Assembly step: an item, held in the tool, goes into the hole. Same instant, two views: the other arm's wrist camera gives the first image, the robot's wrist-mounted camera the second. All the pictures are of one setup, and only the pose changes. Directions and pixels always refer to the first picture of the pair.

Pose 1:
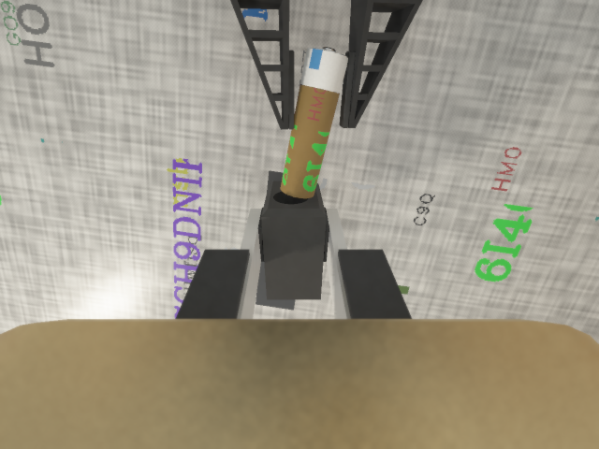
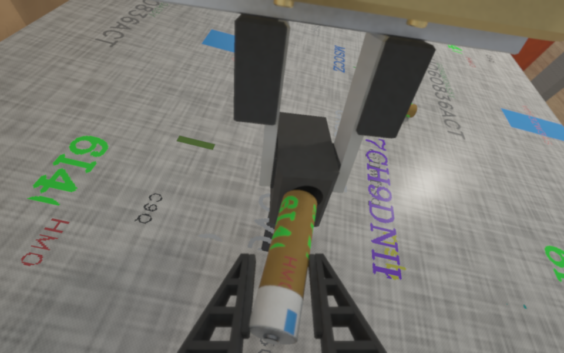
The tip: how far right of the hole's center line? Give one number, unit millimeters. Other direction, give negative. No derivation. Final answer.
2.5
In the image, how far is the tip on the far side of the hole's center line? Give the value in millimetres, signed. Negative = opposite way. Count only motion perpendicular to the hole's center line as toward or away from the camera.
0.2
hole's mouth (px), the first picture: [291, 196]

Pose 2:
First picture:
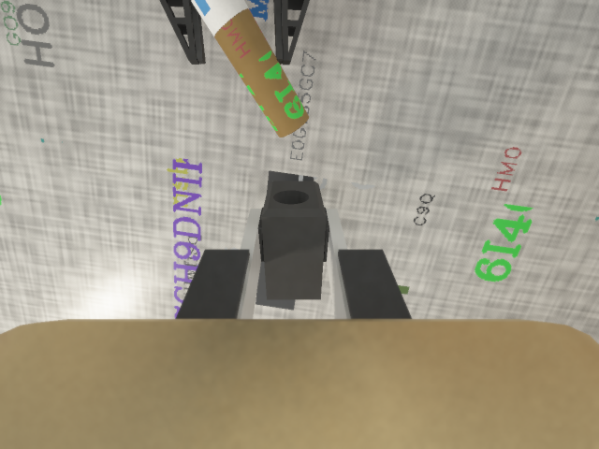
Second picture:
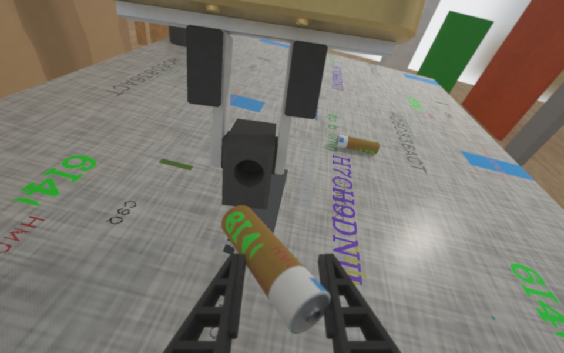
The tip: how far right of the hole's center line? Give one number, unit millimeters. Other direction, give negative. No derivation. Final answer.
1.3
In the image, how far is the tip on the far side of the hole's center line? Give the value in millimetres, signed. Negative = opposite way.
8.4
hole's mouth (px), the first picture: [291, 196]

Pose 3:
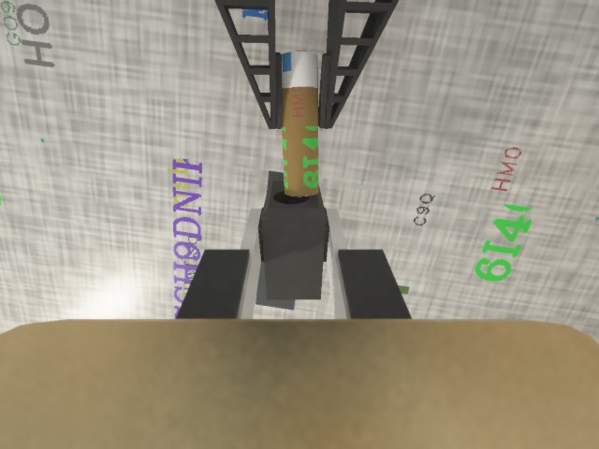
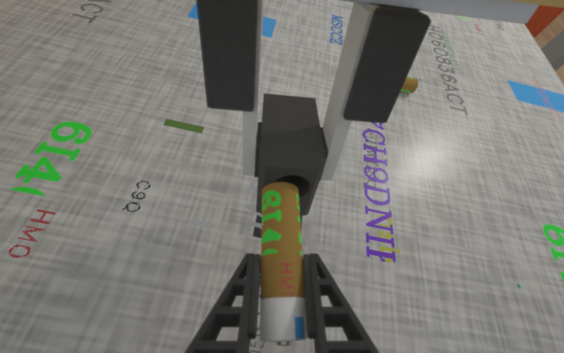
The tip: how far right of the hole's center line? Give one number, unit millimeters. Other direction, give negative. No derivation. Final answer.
4.4
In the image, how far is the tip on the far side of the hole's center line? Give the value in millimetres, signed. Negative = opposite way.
0.4
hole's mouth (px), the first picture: [291, 196]
